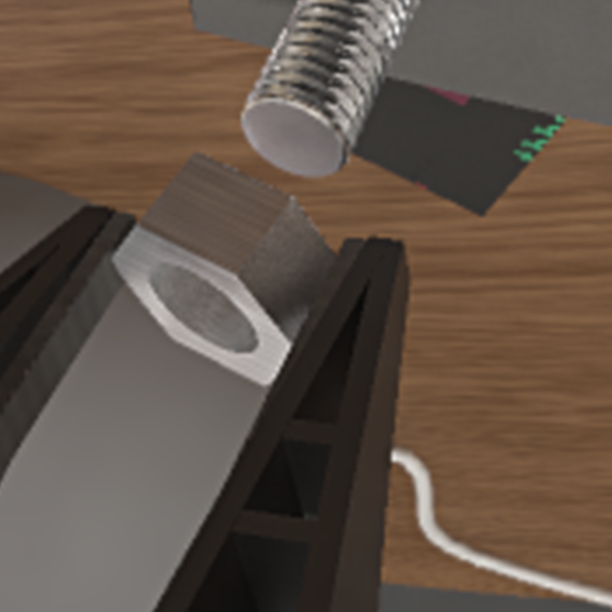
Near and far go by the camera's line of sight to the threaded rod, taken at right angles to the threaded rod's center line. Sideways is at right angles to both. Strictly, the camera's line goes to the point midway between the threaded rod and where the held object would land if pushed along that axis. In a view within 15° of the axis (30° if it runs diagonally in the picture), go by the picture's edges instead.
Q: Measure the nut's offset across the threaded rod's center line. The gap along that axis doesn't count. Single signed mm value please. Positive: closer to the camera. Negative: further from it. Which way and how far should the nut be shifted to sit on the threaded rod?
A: 1.8
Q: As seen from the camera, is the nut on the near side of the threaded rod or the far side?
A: far
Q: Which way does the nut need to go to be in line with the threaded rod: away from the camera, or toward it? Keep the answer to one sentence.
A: It needs to go toward the camera.
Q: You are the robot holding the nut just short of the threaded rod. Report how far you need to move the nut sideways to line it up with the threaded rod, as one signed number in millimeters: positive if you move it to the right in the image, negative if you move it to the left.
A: -0.8 mm
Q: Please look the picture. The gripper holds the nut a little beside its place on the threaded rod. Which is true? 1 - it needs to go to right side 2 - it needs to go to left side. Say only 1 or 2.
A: 2
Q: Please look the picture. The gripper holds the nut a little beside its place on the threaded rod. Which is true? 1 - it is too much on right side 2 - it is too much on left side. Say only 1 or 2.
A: 1
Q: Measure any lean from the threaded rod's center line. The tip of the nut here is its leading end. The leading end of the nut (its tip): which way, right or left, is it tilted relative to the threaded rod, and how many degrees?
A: Right, 10.2°
